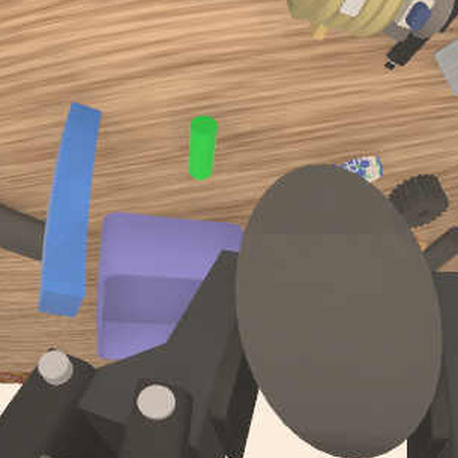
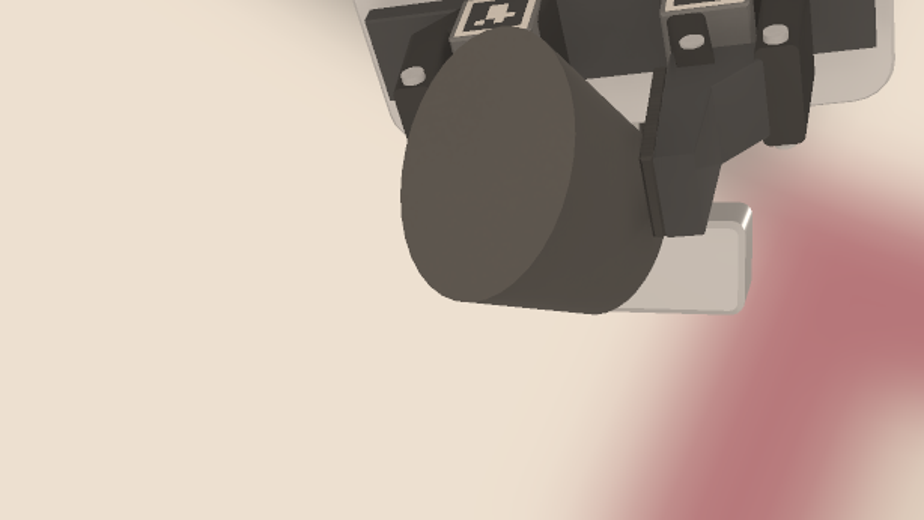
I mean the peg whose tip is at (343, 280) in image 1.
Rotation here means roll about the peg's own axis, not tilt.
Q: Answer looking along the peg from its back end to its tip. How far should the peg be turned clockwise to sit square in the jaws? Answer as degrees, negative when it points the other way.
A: 17

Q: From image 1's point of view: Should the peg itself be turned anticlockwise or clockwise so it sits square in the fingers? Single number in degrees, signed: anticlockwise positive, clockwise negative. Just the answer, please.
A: -17
